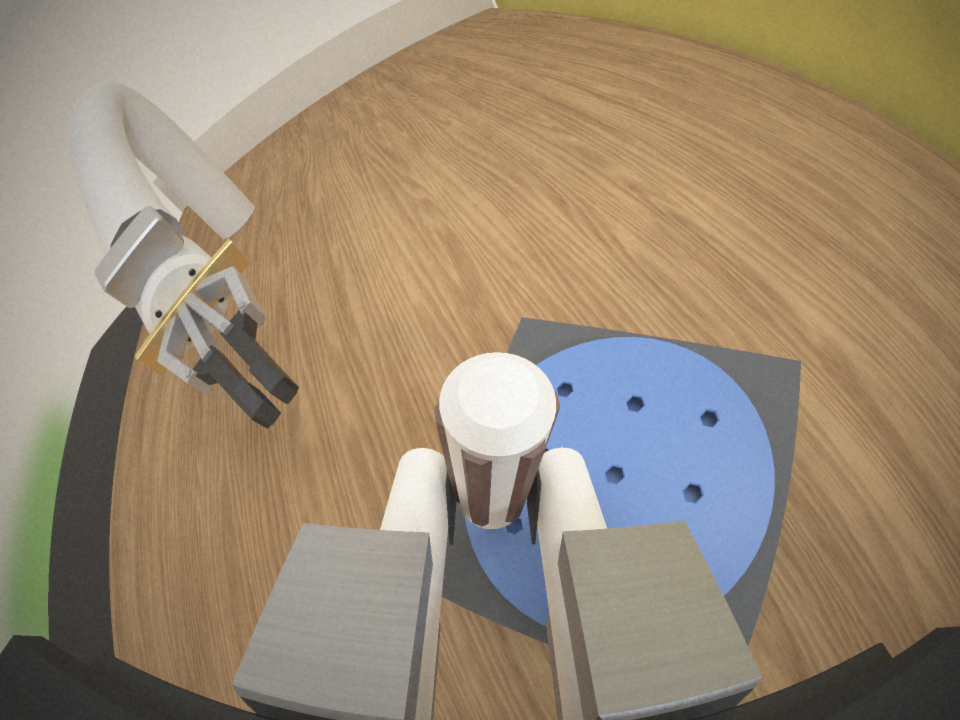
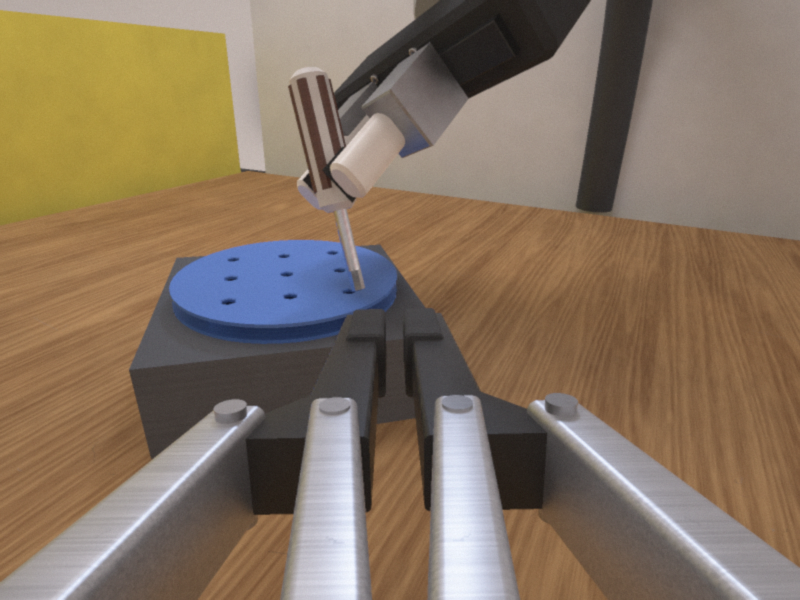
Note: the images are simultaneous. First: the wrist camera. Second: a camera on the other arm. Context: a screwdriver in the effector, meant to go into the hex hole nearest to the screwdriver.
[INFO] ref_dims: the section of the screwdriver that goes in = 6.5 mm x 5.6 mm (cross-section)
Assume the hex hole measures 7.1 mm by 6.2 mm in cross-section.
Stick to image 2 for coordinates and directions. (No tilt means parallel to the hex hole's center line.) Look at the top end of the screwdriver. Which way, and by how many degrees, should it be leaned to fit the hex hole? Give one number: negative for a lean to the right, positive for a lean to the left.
-12°

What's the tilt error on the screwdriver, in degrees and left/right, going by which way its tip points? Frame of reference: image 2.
12° right

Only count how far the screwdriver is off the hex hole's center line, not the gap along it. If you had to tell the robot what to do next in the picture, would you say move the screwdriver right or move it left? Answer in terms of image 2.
I'd say move it left.

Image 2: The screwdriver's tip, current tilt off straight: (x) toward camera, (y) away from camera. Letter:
x

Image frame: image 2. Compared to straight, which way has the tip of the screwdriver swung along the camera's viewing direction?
Toward the camera

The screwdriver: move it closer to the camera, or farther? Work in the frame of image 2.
Farther
